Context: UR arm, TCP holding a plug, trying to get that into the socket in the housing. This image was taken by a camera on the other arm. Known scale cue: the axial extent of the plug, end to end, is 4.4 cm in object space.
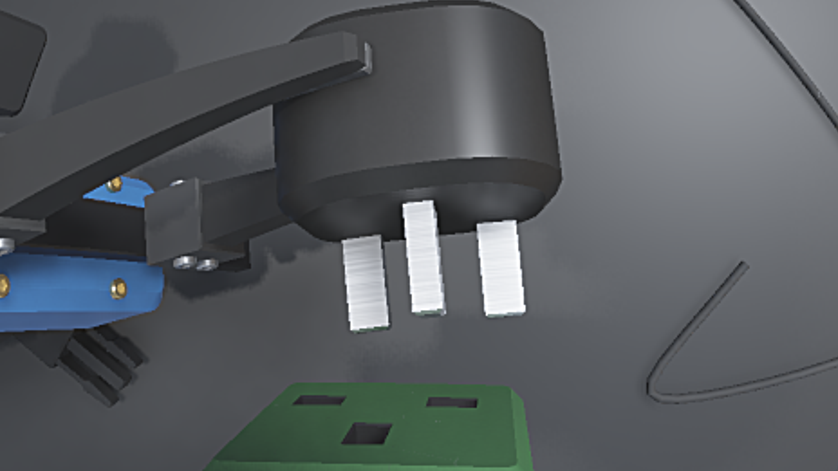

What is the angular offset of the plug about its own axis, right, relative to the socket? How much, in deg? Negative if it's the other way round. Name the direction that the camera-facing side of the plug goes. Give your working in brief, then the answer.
Across its leading end, its midline runs from (341,330) to (528,310)
Matched to the socket, that would run from (342,330) to (528,310)
So it's rolled about 1° right
Final answer: 1

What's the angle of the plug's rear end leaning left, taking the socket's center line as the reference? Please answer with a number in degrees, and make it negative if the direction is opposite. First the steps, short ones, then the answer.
Leading end at (434,319)
30 mm back along its center line: (416,131)
If it were straight, that would be at (437,120)
The difference has a component of 19.7 px left
At about 6.71 px/mm, that's 19.7 / 6.71 = 2.9 mm
Its rear end leans asin(2.9 / 30) = 6° that way, so its leading end points right
Final answer: 6

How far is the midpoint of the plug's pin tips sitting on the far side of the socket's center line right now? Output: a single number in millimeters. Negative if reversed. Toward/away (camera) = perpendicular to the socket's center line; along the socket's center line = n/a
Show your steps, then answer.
Leading end at (434,319), socket at (376,417)
Gap along the axis ≈ 14.4 mm
Pushed straight in, it lands at (433,411)
Its miss has a component of 5.9 px away from the camera
Scale that way ≈ 1.86 px/mm
Offset = 5.9 / 1.86 = 3.2 mm
Final answer: 3.2

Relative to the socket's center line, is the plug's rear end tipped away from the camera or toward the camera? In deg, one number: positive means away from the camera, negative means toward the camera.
13
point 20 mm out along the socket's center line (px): (373,285)
